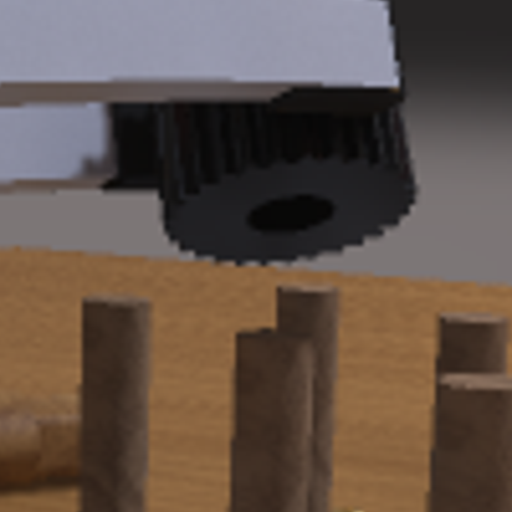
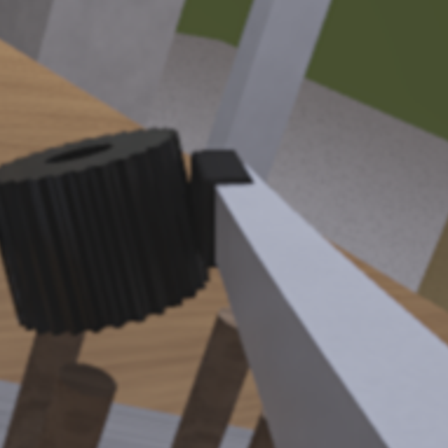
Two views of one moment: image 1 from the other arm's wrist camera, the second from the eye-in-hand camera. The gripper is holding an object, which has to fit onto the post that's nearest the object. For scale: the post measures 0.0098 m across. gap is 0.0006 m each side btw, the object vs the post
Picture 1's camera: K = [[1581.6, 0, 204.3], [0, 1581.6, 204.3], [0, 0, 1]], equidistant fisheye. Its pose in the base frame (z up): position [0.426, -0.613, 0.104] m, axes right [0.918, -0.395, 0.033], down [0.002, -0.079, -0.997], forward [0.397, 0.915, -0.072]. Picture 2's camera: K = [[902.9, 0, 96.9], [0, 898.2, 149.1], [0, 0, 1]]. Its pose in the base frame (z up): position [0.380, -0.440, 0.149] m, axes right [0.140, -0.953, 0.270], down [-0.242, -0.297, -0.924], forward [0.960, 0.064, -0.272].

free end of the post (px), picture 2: (88, 379)
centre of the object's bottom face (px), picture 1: (290, 214)
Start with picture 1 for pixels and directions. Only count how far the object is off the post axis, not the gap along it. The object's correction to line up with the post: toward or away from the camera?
Toward
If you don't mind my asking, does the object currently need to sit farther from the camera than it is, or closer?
closer
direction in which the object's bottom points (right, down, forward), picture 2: [0.23, 0.96, 0.15]
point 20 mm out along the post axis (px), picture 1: (281, 172)
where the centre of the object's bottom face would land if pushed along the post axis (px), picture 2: (88, 374)
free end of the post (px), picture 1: (275, 334)
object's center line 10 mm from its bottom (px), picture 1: (279, 142)
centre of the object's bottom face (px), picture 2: (113, 295)
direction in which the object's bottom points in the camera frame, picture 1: [0.11, 0.90, -0.41]
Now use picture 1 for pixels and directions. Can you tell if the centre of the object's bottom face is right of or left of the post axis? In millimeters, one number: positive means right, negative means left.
1.3
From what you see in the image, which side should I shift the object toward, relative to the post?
The left
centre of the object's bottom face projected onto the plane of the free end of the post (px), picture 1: (286, 334)
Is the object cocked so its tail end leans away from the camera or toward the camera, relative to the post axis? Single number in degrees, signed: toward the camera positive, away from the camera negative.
-28.5
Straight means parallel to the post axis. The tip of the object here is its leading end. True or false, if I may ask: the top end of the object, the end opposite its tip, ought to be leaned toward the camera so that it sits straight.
True
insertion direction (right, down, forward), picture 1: [-0.03, 1.00, 0.07]
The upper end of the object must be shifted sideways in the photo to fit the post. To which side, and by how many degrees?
Right, 9.7°
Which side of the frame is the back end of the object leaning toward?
Left
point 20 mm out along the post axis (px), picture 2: (122, 270)
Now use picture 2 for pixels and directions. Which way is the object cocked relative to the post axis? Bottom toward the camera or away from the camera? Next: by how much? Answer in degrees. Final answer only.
toward, 3.8°
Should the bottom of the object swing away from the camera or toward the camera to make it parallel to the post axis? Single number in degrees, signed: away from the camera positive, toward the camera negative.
3.8
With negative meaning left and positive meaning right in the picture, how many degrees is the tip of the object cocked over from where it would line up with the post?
29.8°
